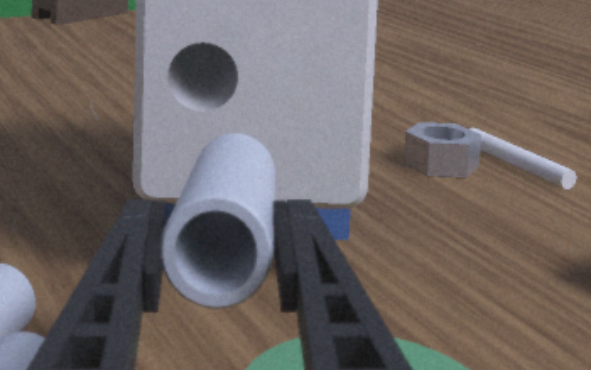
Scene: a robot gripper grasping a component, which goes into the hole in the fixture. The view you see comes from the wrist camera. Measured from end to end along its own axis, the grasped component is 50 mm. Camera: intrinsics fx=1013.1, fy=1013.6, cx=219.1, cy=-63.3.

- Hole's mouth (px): [203, 77]
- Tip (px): [234, 174]
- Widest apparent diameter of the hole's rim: 70 px
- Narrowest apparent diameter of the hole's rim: 68 px
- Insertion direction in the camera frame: [0.01, -0.13, 0.99]
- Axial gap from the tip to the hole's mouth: 36 mm
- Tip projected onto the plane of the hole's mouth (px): [234, 111]
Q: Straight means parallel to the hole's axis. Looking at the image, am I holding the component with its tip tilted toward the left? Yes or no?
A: No
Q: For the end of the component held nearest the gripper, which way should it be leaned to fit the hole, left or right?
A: right
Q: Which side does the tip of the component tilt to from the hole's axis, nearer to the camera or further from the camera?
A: Further
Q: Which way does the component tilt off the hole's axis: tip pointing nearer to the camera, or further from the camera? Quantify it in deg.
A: Further, 9 deg
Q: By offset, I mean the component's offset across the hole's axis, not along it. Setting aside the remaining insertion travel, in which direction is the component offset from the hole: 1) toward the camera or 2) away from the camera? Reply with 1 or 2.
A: 2
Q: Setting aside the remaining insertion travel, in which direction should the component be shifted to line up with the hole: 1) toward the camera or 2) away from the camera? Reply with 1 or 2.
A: 1
